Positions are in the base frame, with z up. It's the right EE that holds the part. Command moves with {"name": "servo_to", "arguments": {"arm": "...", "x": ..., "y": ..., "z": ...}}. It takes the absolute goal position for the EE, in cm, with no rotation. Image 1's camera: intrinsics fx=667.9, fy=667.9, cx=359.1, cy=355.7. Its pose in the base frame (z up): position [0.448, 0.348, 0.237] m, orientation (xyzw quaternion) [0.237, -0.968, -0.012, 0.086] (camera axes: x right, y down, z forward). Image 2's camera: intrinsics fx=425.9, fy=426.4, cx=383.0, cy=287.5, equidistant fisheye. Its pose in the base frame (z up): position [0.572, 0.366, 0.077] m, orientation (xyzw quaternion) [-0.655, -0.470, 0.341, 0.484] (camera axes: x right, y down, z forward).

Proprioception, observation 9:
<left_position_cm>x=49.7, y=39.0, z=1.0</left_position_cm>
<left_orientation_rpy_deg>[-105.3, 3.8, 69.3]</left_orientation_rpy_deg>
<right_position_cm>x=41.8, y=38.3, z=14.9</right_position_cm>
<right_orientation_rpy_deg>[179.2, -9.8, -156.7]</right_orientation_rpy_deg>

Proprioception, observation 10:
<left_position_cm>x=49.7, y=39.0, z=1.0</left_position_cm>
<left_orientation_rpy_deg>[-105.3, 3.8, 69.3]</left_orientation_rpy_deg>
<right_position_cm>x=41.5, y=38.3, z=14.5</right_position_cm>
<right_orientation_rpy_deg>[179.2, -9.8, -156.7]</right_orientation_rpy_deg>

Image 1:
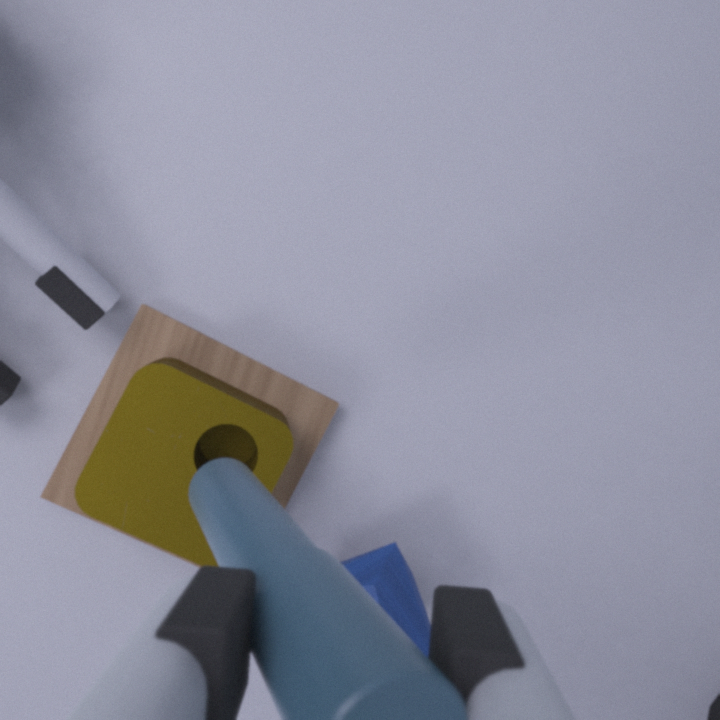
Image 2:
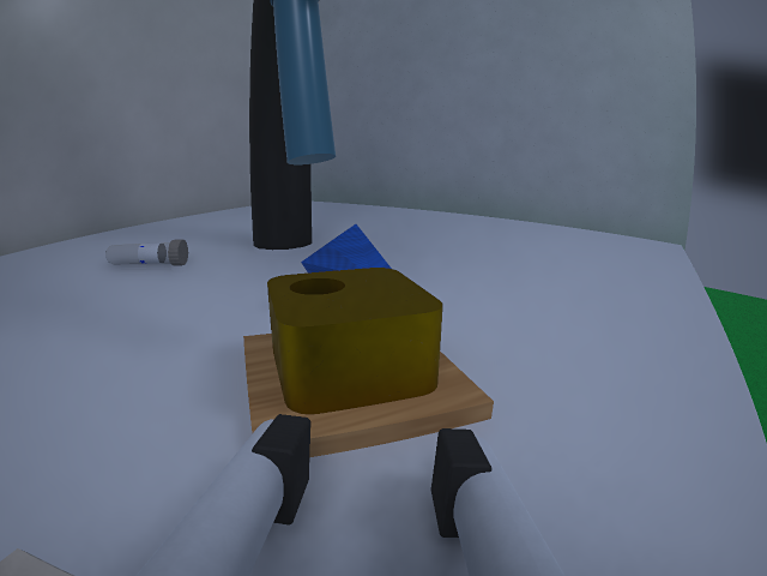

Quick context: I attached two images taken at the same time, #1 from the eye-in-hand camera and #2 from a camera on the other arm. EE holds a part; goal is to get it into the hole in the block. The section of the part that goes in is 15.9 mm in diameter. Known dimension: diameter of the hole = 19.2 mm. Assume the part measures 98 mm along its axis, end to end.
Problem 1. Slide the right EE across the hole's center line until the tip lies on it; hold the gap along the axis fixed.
{"name": "servo_to", "arguments": {"arm": "right", "x": 41.5, "y": 38.4, "z": 14.5}}
